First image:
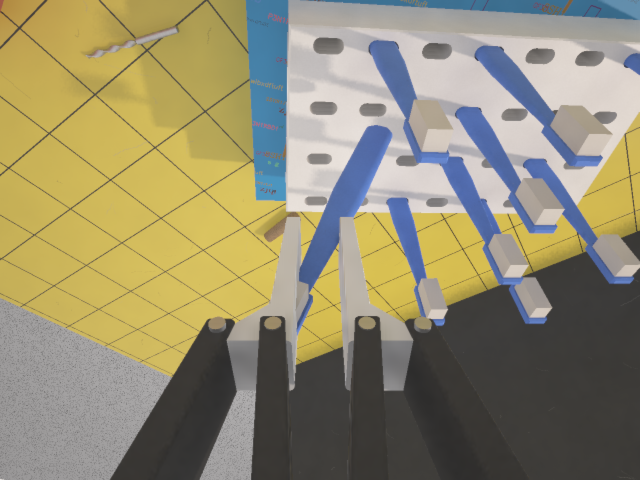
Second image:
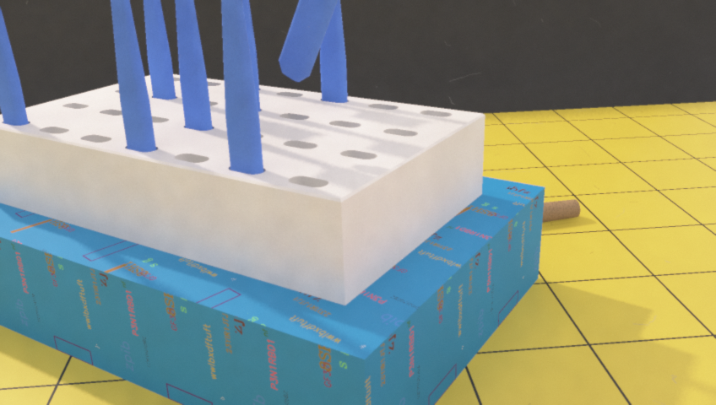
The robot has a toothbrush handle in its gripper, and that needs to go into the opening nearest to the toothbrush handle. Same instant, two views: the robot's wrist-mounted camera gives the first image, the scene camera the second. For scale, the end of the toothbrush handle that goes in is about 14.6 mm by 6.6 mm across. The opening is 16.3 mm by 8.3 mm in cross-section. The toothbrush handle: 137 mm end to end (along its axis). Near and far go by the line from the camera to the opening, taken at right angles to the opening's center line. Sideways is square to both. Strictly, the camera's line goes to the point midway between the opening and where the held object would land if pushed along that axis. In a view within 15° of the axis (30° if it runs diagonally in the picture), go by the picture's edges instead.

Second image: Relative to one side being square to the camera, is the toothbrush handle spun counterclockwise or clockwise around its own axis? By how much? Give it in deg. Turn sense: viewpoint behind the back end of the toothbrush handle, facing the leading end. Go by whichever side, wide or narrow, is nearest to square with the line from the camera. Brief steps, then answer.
Across its leading end, its midline runs from (282, 71) to (299, 81)
Square to the camera, that would run from (280, 72) to (301, 80)
So it's rolled about 29° clockwise
Answer: Clockwise, 29°

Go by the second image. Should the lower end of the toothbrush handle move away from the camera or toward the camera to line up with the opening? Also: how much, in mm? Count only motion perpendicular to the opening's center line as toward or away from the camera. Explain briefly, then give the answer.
The second image: leading end at (291, 76), opening at (300, 144)
The first image: leading end at (380, 129), opening at (372, 110)
Let g be the gap along the axis, d the offset away from the second image's camera, and s the offset to the right in the second image
s ≈ -2.0 mm
In the second image it looks 27.6 mm out along the axis: 0.95 g + 0.3 d = 27.6
In the first image it looks 10.6 mm out along the axis: 0.5 g + 0.85 d + 0.19 s = 10.6
Solving: g = 30.7 mm, d = -5.1 mm
Answer: Away, 5.1 mm

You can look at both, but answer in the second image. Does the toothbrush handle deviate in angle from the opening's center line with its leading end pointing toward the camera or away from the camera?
Away

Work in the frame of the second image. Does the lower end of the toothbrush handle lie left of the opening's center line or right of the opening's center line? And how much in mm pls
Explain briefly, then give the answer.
Leading end at (291, 76), opening at (300, 144)
Gap along the axis ≈ 30.4 mm
Pushed straight in, it lands at (295, 148)
Its miss has a component of 4.8 px left
Scale that way ≈ 2.38 px/mm
Offset = 4.8 / 2.38 = 2.0 mm
Answer: Left, 2.0 mm

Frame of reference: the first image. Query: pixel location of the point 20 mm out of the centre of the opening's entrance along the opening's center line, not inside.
(378, 127)

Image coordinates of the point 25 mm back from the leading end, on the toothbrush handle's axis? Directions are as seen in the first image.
(367, 156)

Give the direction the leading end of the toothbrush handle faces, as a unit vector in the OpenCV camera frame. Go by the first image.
[0.35, -0.69, 0.63]

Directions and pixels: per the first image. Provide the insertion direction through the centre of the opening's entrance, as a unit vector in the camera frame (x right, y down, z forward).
[-0.07, -0.71, 0.70]

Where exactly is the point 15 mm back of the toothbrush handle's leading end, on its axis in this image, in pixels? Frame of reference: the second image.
(303, 42)

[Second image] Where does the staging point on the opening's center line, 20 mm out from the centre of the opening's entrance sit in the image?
(297, 98)

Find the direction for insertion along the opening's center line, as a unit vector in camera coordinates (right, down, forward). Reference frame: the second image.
[0.03, 0.93, 0.38]

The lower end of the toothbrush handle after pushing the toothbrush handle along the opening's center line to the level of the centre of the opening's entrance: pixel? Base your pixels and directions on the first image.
(372, 101)
